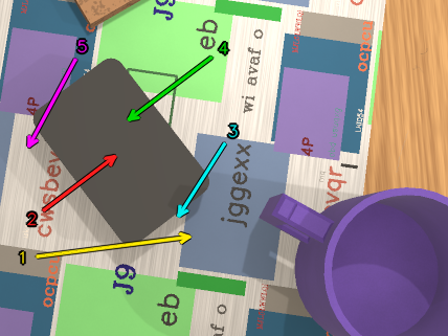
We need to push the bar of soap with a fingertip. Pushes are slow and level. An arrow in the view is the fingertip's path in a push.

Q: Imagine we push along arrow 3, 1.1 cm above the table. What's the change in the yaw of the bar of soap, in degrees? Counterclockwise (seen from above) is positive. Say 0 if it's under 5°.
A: -31

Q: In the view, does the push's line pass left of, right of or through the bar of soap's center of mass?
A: Right of it

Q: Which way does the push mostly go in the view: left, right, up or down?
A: down

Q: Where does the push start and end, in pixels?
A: From [224, 143] to [179, 215]
